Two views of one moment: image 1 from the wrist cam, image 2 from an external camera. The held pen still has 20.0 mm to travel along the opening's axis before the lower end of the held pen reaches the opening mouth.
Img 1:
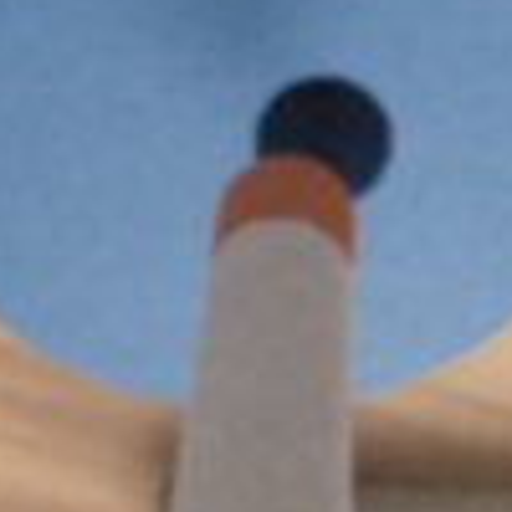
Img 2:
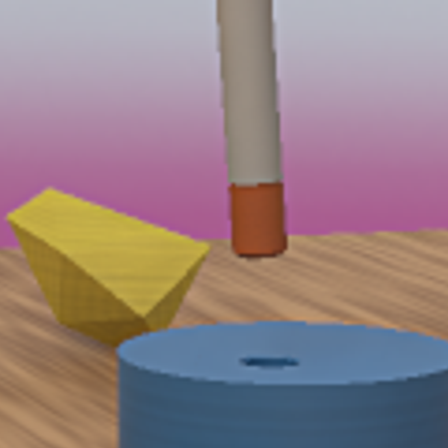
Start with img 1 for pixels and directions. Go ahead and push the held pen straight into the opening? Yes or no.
No. Swing the held pen's back end 3° to the right and 3° nearer to the camera, pivoting on its leading end. Move the held pen 3.2 mm to the right. Then guide it straight in.
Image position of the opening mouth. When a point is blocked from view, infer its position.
[322, 142]
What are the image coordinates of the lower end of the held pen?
[286, 216]
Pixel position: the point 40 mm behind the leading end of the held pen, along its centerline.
[266, 447]
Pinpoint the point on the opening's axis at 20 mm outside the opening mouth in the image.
[328, 217]
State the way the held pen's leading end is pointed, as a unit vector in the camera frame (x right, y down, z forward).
[0.07, -0.37, 0.93]
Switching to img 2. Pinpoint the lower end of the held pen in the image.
[260, 255]
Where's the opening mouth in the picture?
[270, 361]
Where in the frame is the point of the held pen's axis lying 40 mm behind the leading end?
[246, 41]
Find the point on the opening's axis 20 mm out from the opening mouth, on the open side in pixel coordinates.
[270, 257]
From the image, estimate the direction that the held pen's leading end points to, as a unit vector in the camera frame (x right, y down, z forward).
[0.05, 0.96, 0.27]
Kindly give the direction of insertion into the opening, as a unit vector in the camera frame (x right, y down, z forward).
[-0.02, 0.96, 0.26]
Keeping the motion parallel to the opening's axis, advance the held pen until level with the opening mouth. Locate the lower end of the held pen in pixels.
[259, 358]
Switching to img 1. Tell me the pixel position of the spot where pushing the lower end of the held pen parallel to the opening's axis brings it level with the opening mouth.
[283, 141]
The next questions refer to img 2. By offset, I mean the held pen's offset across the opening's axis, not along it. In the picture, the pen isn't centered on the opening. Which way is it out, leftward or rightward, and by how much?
Leftward, 2.0 mm
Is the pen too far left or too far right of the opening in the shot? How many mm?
Left, 2.0 mm
